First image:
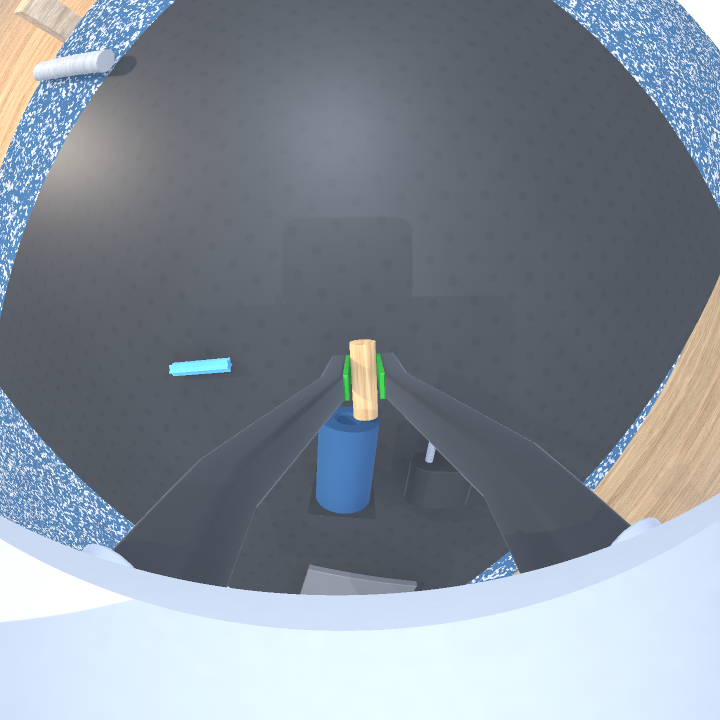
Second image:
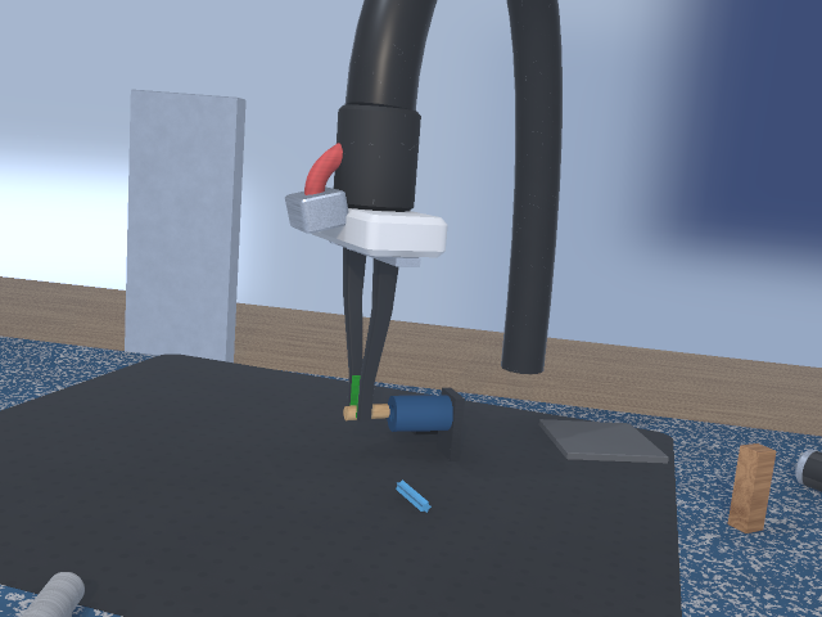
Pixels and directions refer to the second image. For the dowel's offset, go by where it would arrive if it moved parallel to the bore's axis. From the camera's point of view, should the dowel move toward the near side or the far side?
Toward the near side.
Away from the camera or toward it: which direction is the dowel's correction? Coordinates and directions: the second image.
Toward the camera.
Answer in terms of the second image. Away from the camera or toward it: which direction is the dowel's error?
Away from the camera.
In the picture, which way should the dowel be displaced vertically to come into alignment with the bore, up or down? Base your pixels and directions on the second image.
Down
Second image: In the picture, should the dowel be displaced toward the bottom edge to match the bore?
Yes
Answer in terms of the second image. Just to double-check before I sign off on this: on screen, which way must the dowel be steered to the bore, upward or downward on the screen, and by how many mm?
Downward, 2.1 mm
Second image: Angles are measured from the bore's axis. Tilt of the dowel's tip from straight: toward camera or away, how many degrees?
Away, 7°
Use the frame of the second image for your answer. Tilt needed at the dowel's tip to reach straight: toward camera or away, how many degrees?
Toward, 7°
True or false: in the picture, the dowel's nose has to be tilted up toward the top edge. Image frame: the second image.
False
